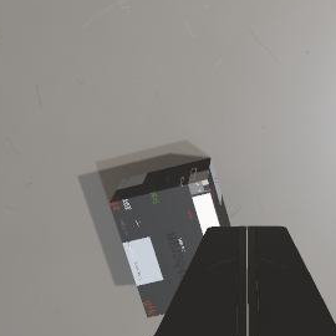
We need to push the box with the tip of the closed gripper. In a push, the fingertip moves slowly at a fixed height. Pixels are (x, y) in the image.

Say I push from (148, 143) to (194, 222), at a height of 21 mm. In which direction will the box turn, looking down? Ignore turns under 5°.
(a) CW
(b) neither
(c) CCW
a

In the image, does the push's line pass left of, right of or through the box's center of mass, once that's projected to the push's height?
Right of it

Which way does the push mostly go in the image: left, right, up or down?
down
